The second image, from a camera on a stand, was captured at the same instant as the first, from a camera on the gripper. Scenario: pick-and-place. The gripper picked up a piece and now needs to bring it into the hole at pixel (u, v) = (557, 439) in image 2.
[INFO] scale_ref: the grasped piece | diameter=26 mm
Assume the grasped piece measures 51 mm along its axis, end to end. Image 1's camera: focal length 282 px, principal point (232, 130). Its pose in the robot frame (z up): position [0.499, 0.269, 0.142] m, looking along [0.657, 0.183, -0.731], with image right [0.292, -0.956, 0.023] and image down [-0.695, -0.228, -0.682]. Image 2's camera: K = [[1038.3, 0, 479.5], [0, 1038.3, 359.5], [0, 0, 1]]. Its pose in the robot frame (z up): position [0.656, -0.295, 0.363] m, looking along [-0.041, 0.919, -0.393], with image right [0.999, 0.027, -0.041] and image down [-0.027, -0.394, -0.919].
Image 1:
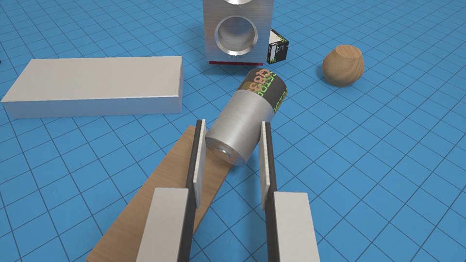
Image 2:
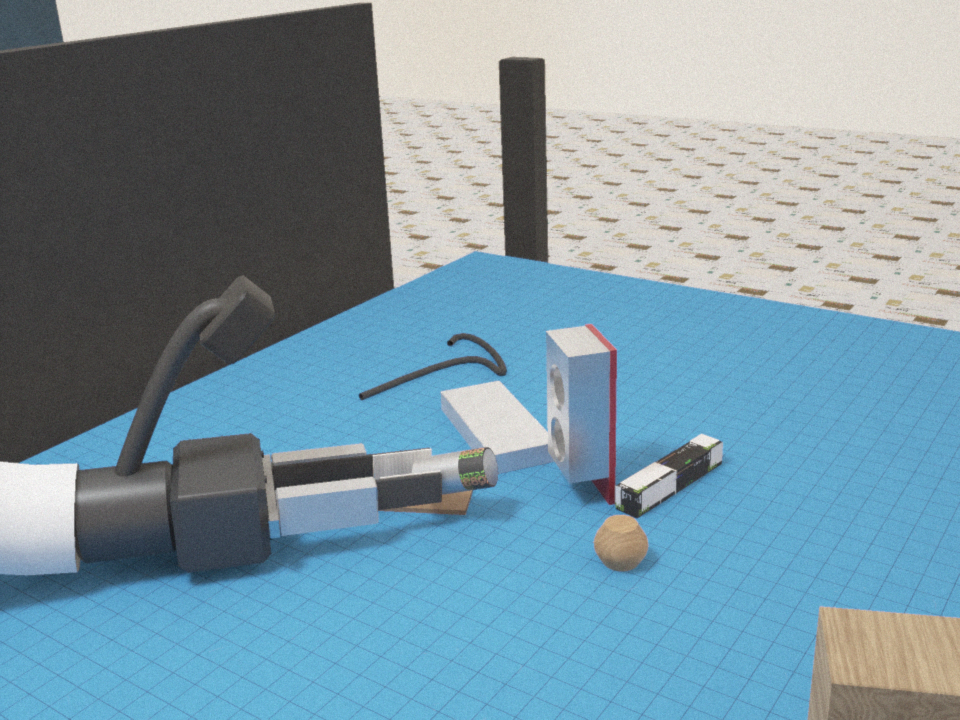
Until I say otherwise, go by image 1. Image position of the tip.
(267, 84)
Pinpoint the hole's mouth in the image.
(236, 36)
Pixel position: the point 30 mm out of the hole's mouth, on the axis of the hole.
(235, 60)
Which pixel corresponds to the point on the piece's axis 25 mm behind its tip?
(246, 116)
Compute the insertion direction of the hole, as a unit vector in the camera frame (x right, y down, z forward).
[0.03, -0.73, 0.68]
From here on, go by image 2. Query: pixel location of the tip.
(490, 466)
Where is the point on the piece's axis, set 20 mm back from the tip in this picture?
(462, 471)
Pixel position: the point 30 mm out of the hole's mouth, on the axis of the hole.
(514, 445)
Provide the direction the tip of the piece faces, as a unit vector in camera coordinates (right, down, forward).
[0.91, -0.18, -0.36]
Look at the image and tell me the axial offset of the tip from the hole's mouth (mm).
51
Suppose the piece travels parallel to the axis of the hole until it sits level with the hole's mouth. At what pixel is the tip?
(567, 454)
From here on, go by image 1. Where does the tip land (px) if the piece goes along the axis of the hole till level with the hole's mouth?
(263, 39)
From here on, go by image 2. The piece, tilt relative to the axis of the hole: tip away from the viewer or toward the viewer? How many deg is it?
33° toward
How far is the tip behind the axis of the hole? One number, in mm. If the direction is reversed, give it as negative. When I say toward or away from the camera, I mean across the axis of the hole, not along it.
-16
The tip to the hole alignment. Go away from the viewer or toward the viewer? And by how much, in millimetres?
16 mm away
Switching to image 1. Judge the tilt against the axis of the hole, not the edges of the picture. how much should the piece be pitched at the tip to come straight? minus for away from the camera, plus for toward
-15°
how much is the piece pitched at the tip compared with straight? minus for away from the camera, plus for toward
+15°
